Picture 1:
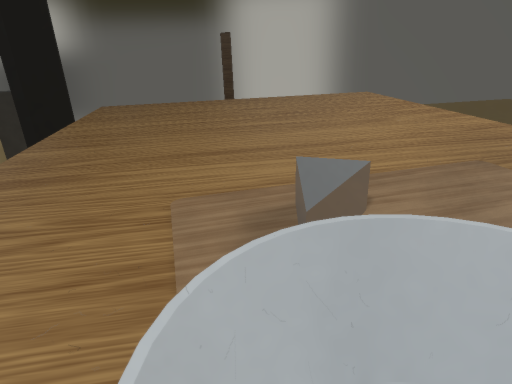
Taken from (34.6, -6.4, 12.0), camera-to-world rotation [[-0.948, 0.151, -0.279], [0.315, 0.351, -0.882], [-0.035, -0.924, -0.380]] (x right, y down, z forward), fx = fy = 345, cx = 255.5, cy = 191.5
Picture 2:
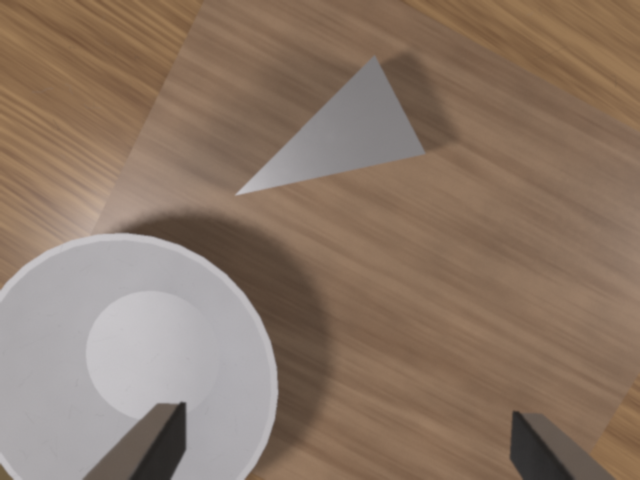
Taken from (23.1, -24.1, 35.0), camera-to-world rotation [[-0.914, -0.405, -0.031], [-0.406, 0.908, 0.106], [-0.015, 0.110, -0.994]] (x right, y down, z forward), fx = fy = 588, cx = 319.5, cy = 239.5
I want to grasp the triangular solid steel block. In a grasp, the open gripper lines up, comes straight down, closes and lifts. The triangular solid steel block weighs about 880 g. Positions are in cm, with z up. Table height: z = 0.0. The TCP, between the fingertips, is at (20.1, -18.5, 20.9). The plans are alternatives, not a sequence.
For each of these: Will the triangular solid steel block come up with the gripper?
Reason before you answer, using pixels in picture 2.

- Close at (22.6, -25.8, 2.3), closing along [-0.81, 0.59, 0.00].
Open fingertips: (313, 85) and (386, 214)
Their height above the table: 2.3 cm
Way in: clear.
The fingers overlap it by 1.7 cm from their tips.
Width at the pads: 4.1 cm
Once gripped, the pads press on it about 15° from head-on.
Weight: about 880 g
Center of mass: (343, 137), 0.0 cm horizontally from the middle of where it's gripped
The pads can hold that.
Answer: Yes

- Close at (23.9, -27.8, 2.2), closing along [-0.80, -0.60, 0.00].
Open fingertips: (270, 124) and (415, 90)
Their height above the table: 2.2 cm
Way in: clear.
The fingers overlap it by 1.8 cm from their tips.
They meet a corner or a slope.
That's too steep for friction to hold.
Answer: No

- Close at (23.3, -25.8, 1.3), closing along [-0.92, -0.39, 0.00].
Open fingertips: (266, 144) and (409, 147)
Their height above the table: 1.3 cm
Way in: a finger hits the triangular solid steel block at (419, 141).
Answer: No

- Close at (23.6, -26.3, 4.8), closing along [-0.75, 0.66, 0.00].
Open fingertips: (304, 57) and (370, 204)
Their height above the table: 4.8 cm
Way in: clear.
Between the pads: nothing. They close 0.7 cm short of it.
Answer: No

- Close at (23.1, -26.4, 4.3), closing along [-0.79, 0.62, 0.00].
Open fingertips: (309, 63) and (382, 204)
Their height above the table: 4.3 cm
Way in: clear.
Between the pads: nothing. They close 0.3 cm short of it.
Answer: No
